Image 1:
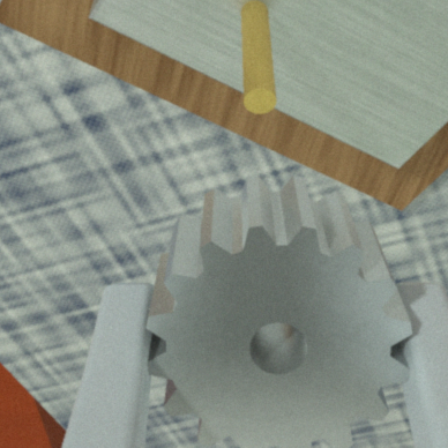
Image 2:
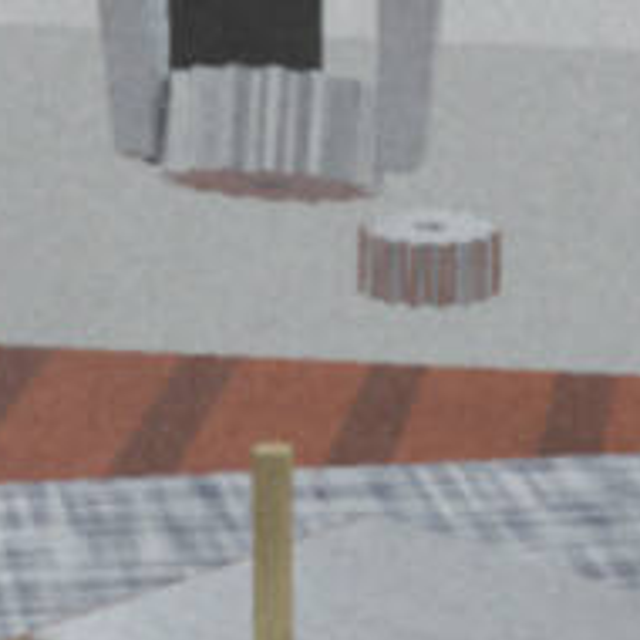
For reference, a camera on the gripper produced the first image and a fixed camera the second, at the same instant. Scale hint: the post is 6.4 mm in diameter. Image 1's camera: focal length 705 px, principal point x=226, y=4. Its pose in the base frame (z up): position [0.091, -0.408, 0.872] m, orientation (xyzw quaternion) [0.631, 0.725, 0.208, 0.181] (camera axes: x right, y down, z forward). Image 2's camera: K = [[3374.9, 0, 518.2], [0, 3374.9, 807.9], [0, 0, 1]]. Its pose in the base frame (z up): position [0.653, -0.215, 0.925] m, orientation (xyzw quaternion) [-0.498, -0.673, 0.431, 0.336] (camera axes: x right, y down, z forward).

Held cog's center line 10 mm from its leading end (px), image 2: x=275, y=119
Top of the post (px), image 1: x=260, y=101
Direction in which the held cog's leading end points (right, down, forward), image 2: [-0.06, 1.00, 0.04]
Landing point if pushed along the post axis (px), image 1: x=260, y=100
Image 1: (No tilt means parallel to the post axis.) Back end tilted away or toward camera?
toward
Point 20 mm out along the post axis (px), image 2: x=271, y=323
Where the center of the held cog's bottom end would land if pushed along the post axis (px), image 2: x=272, y=448
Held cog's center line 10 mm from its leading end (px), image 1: x=276, y=324
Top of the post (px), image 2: x=271, y=448
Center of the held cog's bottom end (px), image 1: x=272, y=282
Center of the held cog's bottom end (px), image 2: x=270, y=186
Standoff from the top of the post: 41.3 mm
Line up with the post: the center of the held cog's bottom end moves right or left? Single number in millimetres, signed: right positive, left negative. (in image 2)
-0.1
